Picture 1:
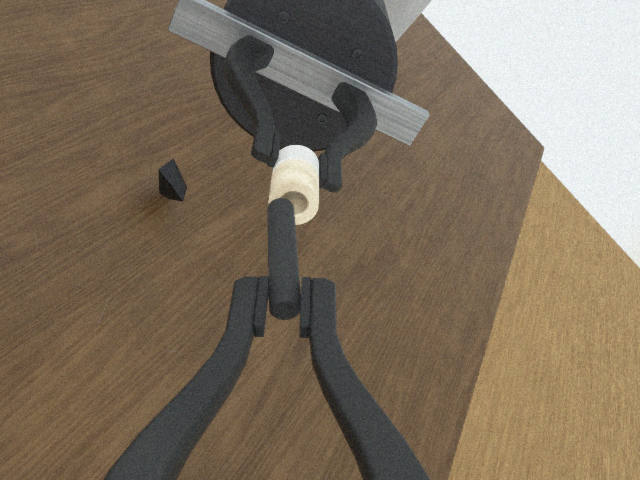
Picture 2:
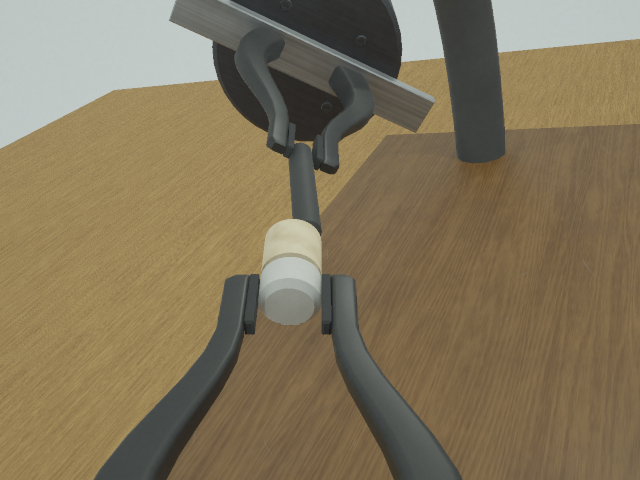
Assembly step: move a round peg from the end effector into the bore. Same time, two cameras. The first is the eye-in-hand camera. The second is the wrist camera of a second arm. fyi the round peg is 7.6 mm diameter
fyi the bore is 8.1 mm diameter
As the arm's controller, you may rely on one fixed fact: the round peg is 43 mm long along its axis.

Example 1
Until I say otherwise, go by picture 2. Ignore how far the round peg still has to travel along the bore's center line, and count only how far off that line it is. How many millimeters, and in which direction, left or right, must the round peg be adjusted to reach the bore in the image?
3.8 mm, left

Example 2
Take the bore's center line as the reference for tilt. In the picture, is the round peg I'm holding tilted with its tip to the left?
No

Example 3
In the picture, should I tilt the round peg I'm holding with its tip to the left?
Yes

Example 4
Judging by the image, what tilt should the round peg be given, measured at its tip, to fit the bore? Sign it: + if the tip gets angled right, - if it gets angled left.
-4°
